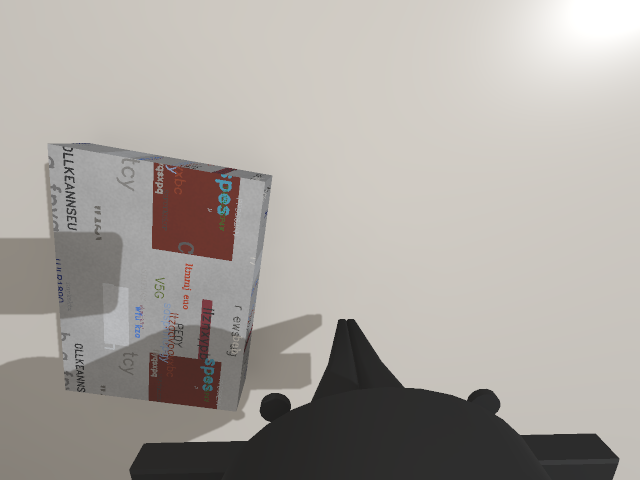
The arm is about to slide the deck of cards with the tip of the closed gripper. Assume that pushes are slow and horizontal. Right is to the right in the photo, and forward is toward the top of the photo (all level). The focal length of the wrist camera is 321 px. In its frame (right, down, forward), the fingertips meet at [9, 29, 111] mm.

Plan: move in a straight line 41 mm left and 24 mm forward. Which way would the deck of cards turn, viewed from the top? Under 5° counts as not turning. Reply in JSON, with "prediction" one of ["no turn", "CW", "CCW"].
{"prediction": "CCW"}

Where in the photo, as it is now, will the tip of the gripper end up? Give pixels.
[221, 260]

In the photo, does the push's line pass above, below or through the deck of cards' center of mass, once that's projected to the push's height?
Above it

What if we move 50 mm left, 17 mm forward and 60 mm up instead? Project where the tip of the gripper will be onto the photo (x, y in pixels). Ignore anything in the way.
[51, 449]

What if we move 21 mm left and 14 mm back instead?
[287, 358]

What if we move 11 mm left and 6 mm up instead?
[315, 334]

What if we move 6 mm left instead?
[330, 324]

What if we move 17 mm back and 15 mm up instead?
[349, 398]
